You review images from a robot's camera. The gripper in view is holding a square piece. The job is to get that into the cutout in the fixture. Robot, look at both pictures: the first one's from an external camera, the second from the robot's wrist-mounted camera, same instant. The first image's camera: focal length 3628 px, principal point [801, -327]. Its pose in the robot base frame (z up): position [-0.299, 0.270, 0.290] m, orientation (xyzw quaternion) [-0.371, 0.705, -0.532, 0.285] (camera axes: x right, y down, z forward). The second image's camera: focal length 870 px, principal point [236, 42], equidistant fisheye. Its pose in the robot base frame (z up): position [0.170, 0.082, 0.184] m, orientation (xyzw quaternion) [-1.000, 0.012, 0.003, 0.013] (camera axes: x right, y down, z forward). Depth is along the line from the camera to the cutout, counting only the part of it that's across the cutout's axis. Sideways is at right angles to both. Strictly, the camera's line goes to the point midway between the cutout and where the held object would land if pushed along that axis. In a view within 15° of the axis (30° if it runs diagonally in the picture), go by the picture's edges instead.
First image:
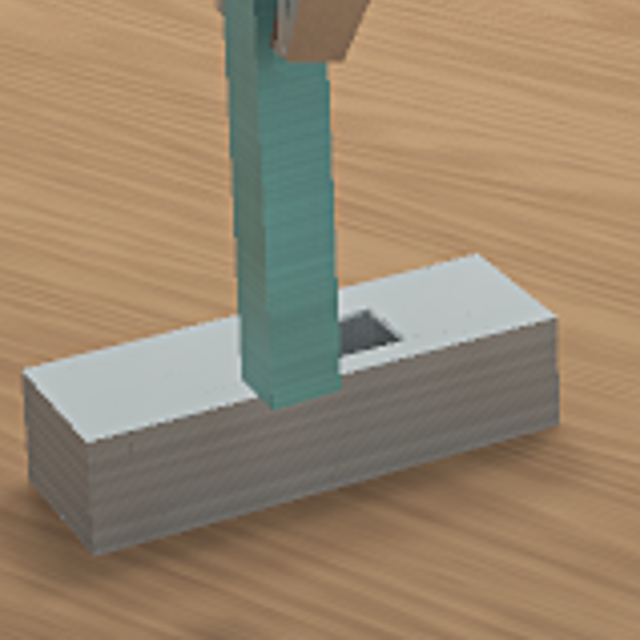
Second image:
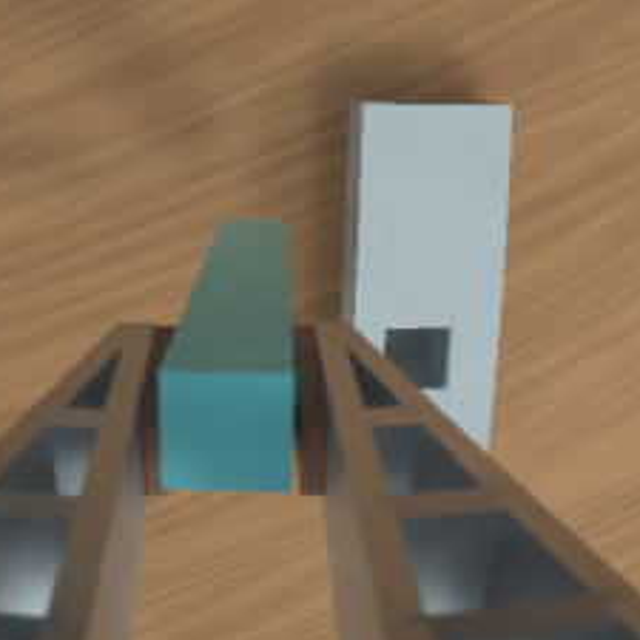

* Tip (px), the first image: [291, 384]
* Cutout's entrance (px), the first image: [350, 333]
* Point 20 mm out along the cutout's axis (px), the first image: [345, 223]
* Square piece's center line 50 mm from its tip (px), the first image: [278, 90]
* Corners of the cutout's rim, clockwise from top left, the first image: [298, 328], [369, 310], [402, 339], [330, 358]
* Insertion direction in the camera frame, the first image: [0.01, 0.96, 0.27]
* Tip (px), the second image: [253, 251]
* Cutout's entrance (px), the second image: [416, 359]
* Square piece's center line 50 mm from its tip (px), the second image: [241, 332]
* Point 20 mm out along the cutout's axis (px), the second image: [437, 395]
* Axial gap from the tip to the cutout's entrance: 11.5 mm
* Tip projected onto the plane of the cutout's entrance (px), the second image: [252, 238]
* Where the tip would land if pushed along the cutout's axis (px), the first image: [294, 451]

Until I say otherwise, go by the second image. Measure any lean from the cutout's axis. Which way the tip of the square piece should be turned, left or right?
It should be turned to the left.

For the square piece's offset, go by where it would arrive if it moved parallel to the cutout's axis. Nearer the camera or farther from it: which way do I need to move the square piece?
Farther from it.

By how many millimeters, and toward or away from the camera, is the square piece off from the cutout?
35.9 mm toward the camera.

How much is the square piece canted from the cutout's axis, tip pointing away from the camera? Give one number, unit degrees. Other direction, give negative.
2

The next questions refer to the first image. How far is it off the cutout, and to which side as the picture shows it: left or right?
9.7 mm to the left

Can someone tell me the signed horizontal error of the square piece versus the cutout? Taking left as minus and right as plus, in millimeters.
-9.7 mm
